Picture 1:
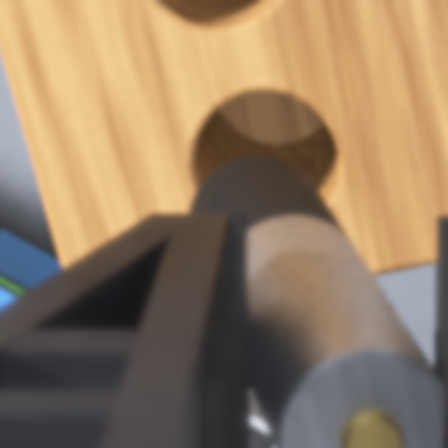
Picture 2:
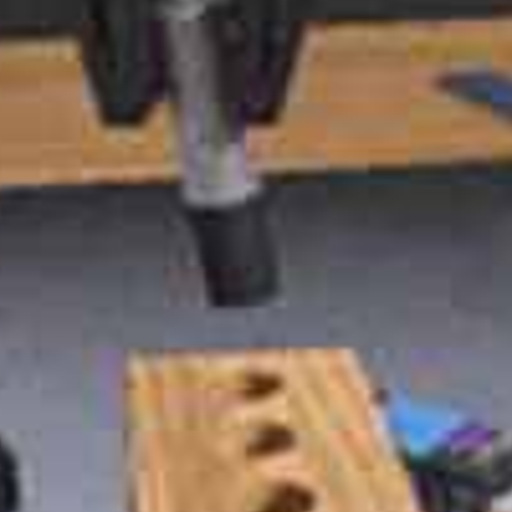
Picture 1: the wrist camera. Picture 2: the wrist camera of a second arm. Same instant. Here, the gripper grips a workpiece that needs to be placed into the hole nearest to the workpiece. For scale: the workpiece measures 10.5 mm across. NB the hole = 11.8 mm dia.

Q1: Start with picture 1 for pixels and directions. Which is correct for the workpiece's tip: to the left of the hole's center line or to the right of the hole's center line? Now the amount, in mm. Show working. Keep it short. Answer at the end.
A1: Tip at (255, 221), hole at (266, 164)
Gap along the axis ≈ 13.8 mm
Pushed straight in, it lands at (262, 172)
Its miss has a component of 3.1 px to the left
Scale that way ≈ 12.4 px/mm
Offset = 3.1 / 12.4 = 0.2 mm
So: Left, 0.2 mm

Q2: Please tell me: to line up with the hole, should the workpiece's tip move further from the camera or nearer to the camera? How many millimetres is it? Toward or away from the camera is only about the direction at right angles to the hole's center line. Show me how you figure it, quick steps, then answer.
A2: Picture 1: tip at (255, 221), hole at (266, 164)
Picture 2: tip at (244, 298), hole at (241, 383)
Let g be the gap along the axis, d the offset away from picture 1's camera, and s the offset to the right in picture 1
s ≈ -0.2 mm
In picture 1 it looks 4.4 mm out along the axis: 0.27 g + 0.96 d = 4.4
In picture 2 it looks 12.7 mm out along the axis: 0.9 g + 0.42 d + 0.11 s = 12.7
Solving: g = 13.8 mm, d = 0.7 mm
So: Nearer, 0.7 mm

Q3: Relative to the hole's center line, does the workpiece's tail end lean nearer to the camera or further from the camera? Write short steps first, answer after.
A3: Tip at (255, 221)
30 mm back along its center line: (326, 355)
If it were straight, that would be at (238, 359)
The difference has a component of 13.1 px nearer to the camera
At about 14.88 px/mm, that's 13.1 / 14.88 = 0.9 mm
Its tail end leans asin(0.9 / 30) = 2° that way, so its tip points further from the camera
So: Nearer
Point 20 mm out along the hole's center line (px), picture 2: (241, 260)
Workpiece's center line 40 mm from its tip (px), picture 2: (190, 31)
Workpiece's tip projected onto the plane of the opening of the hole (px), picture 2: (244, 381)
